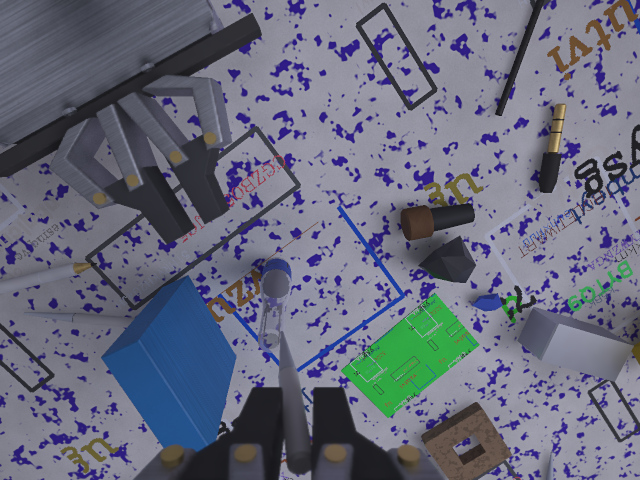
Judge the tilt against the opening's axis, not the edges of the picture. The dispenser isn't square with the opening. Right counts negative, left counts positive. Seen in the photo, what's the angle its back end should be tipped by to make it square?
5°

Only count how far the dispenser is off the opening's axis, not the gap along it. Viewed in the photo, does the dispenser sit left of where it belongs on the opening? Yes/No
No

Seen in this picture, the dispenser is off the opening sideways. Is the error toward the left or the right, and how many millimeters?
Toward the right, 4.3 mm

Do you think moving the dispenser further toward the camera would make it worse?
Yes

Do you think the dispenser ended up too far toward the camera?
Yes
